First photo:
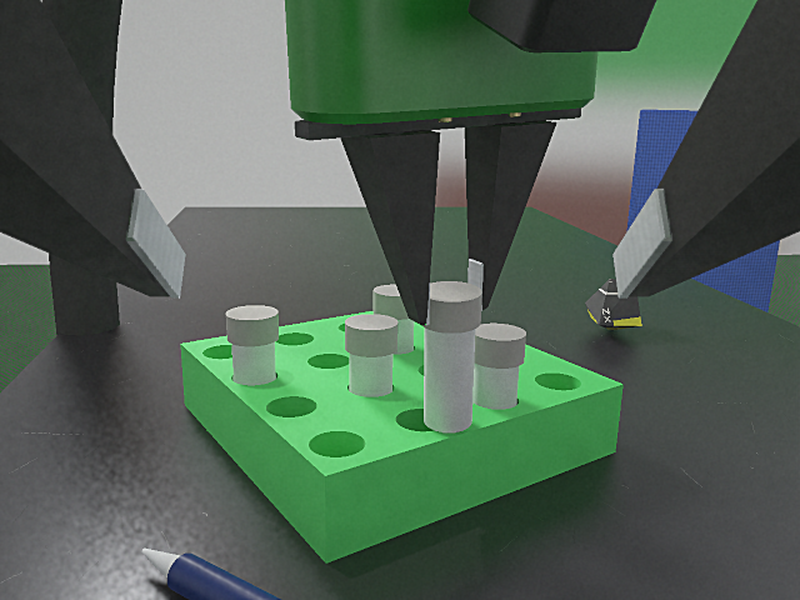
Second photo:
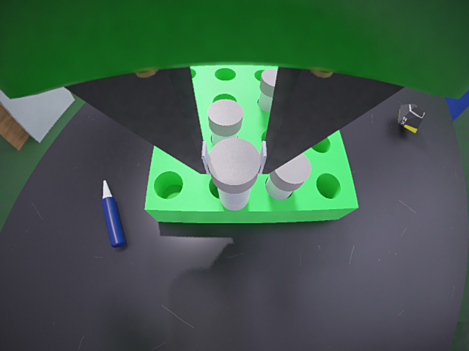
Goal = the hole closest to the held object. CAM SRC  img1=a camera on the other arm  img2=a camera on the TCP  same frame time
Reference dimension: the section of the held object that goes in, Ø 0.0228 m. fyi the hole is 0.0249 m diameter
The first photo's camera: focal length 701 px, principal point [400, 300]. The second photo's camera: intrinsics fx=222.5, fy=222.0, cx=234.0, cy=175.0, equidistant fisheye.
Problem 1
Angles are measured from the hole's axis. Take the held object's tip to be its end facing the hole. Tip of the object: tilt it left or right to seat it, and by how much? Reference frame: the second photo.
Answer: Left by 3°
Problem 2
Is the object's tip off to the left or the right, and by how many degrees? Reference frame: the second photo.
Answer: The right, 3°
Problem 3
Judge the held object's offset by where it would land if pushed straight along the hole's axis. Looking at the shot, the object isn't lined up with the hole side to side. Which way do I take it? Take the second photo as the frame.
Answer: Left
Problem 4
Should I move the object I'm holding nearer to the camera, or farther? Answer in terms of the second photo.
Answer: I should move it farther.
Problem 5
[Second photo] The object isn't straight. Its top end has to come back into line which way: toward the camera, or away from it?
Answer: away
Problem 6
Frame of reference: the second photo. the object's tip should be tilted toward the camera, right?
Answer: yes
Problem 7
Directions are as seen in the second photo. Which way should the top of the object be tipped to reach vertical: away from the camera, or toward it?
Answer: away
